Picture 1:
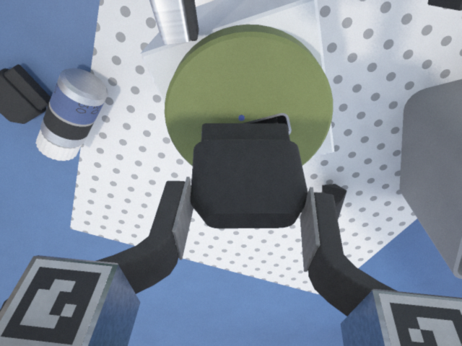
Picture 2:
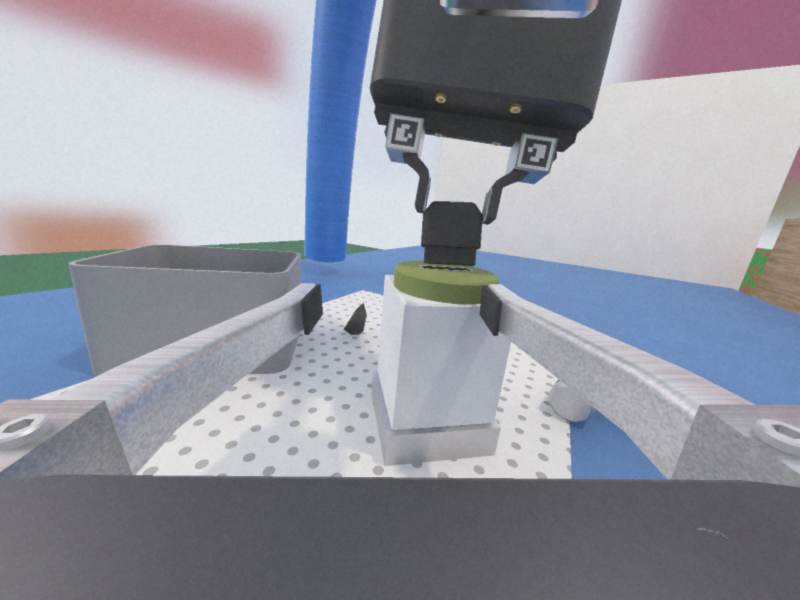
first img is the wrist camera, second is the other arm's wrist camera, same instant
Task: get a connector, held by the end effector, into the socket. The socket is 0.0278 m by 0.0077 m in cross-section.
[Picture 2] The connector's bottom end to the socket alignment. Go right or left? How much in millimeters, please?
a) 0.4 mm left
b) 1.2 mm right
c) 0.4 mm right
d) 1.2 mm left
d
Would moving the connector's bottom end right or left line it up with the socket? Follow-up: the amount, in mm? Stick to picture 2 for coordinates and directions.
left, 1.2 mm
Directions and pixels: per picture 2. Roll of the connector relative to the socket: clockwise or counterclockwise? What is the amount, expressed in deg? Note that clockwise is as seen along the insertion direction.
clockwise, 19°
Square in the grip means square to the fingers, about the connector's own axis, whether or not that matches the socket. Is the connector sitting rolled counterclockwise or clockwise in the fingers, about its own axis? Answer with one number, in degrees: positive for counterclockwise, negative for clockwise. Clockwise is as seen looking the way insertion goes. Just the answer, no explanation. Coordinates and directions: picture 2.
-2
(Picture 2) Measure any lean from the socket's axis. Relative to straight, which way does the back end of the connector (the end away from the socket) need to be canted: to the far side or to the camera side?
Camera side
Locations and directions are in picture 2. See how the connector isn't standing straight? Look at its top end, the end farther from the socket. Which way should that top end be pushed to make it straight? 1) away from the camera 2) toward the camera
2
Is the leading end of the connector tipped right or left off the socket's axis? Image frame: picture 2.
right
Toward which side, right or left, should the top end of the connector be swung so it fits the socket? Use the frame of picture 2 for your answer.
right
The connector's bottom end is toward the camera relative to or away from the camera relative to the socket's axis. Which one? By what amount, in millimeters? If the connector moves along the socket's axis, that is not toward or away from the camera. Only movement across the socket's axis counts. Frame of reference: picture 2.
toward, 3.0 mm
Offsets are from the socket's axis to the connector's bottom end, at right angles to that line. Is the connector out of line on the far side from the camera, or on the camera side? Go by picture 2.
On the camera side, 3.0 mm.
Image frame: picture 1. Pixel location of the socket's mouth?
(246, 134)
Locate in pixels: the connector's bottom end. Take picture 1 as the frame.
(244, 130)
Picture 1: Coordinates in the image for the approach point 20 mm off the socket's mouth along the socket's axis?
(248, 170)
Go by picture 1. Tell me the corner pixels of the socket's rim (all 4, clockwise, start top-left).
(204, 135), (285, 113), (289, 133), (211, 153)
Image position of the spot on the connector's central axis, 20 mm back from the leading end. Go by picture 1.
(248, 181)
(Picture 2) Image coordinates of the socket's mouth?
(446, 268)
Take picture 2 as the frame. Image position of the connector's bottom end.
(448, 264)
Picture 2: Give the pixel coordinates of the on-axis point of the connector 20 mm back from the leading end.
(451, 227)
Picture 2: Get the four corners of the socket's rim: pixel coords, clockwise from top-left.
(420, 265), (466, 268), (472, 271), (423, 268)
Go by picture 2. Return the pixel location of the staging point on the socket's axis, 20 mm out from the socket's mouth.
(451, 231)
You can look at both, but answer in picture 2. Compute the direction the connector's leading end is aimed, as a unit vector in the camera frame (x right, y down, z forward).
[-0.07, 1.00, 0.01]
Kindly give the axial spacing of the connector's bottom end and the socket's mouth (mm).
2.9 mm
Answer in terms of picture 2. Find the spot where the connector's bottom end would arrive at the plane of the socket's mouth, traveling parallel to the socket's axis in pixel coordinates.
(448, 269)
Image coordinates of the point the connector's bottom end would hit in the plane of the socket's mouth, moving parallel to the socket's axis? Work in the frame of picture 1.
(244, 126)
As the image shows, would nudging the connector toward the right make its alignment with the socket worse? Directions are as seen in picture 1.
No
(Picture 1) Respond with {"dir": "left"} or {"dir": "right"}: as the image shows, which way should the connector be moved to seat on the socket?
{"dir": "right"}
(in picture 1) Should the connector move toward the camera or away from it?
away
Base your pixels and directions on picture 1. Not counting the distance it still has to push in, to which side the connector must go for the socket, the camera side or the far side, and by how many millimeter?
To the far side, 3.1 mm.
